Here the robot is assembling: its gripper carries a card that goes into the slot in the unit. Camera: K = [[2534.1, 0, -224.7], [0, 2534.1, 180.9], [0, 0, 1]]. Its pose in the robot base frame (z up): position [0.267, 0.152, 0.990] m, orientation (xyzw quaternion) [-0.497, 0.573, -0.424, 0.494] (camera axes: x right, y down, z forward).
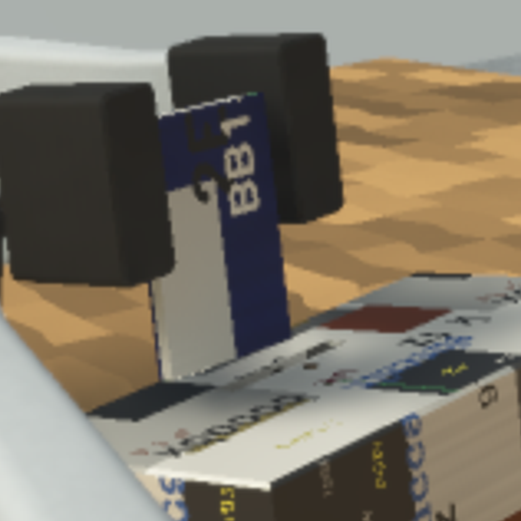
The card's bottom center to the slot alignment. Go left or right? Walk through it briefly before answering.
Bottom at (227, 359), slot at (282, 365)
Gap along the axis ≈ 3.7 mm
Pushed straight in, it lands at (230, 388)
Its miss has a component of 54.0 px left
Scale that way ≈ 8.03 px/mm
Offset = 54.0 / 8.03 = 6.7 mm
Final answer: right
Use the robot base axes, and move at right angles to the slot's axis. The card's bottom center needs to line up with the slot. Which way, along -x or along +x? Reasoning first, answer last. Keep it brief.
Move right ≈ 6.7 mm, along [-0.17, -0.98, 0.00]
Move farther from the camera ≈ 9.1 mm, along [0.98, -0.17, 0.00]
x: 6.7 × -0.17 + 9.1 × 0.98 = 7.8 mm
Final answer: +x
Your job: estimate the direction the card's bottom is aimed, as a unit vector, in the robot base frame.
[-0.04, 0.01, -1.00]
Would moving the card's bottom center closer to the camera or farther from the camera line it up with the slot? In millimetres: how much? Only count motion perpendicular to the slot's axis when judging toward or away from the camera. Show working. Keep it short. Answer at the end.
Bottom at (227, 359), slot at (282, 365)
Gap along the axis ≈ 3.7 mm
Pushed straight in, it lands at (230, 388)
Its miss has a component of 18.0 px closer to the camera
Scale that way ≈ 1.98 px/mm
Offset = 18.0 / 1.98 = 9.1 mm
Final answer: 9.1 mm farther
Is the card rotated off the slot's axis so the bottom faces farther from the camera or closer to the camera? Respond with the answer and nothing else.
closer
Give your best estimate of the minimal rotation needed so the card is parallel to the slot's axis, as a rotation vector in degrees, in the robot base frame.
[-1, -3, 0]
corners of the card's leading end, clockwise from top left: (159, 380), (278, 339), (292, 339), (172, 381)
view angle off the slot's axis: 76°
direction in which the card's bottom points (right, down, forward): [0.13, 0.99, 0.11]
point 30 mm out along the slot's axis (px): (255, 135)
